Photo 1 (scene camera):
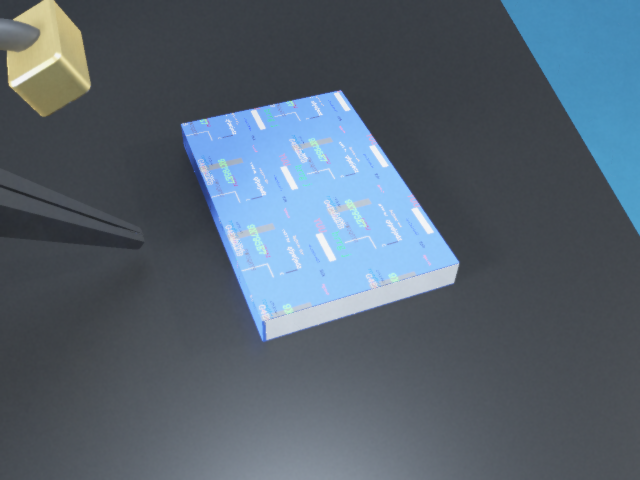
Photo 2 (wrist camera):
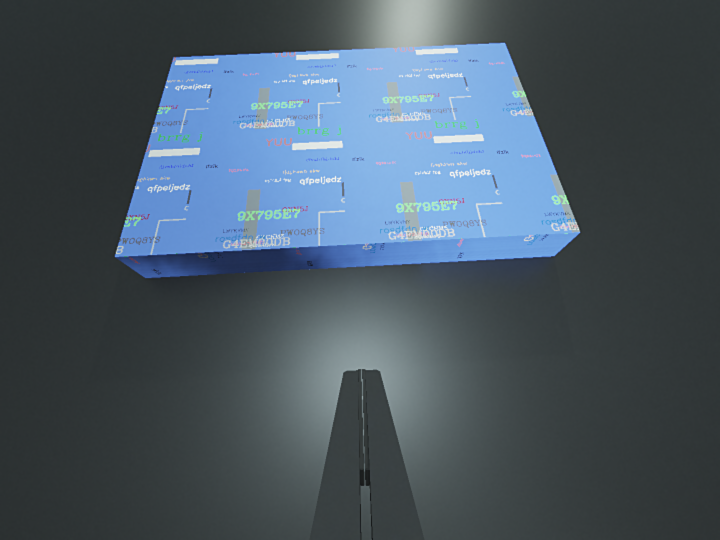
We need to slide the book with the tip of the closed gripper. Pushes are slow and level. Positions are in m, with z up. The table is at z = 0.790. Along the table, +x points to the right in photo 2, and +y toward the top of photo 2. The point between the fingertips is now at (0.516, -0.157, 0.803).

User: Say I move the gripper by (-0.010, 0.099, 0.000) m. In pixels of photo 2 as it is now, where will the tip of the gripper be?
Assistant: (340, 159)

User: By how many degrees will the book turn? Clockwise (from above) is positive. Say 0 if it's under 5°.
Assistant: 0
